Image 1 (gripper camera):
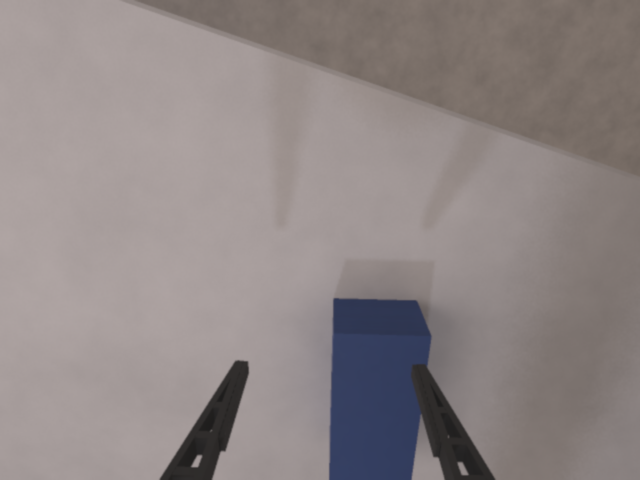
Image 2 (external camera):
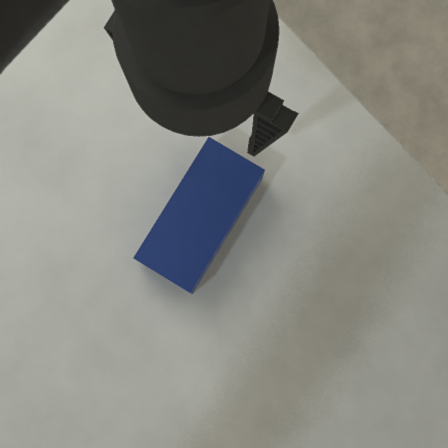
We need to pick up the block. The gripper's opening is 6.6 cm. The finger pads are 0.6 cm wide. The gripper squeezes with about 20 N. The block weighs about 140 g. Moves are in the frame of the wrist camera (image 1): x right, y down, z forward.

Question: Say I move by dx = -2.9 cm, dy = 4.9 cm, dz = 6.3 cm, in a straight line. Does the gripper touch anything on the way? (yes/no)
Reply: yes

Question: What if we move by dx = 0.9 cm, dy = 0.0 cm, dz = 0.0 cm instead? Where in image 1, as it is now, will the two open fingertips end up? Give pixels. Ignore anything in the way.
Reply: [270, 366] and [432, 369]

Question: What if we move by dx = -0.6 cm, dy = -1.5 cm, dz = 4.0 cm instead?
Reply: [250, 311] and [379, 313]

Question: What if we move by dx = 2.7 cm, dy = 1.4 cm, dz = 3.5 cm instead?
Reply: [316, 370] and [449, 373]

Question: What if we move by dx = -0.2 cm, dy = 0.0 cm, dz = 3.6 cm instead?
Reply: [259, 343] and [390, 346]
